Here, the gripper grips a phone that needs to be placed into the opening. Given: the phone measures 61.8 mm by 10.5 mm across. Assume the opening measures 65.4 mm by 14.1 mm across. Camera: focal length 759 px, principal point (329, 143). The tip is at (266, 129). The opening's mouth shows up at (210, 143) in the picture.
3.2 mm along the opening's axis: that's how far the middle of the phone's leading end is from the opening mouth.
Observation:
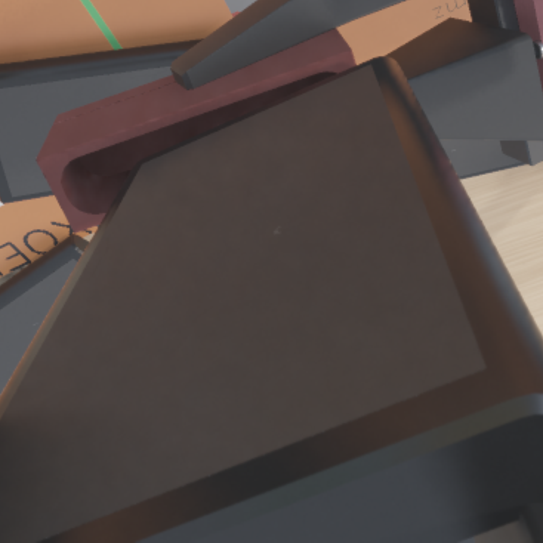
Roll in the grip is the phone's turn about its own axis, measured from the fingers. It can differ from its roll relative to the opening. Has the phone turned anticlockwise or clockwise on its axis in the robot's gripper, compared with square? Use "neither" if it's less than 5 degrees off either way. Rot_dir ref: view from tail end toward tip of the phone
anticlockwise
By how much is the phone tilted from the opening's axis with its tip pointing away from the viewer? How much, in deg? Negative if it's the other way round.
4
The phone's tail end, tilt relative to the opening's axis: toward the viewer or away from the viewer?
toward
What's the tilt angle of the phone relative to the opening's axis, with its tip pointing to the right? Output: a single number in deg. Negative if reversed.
7
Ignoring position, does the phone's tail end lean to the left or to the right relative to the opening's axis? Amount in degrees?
left, 7 degrees
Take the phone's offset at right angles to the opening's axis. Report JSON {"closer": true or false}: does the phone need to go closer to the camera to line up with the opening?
{"closer": false}
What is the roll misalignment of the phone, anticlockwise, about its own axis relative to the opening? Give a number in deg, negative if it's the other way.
6
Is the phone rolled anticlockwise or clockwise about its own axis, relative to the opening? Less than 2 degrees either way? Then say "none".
anticlockwise
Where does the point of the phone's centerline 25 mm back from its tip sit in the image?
(261, 172)
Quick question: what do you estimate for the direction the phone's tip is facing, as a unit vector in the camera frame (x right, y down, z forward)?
[-0.04, -0.33, 0.94]
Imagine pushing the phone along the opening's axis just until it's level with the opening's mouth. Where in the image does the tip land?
(265, 124)
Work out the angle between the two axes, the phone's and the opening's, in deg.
8 degrees
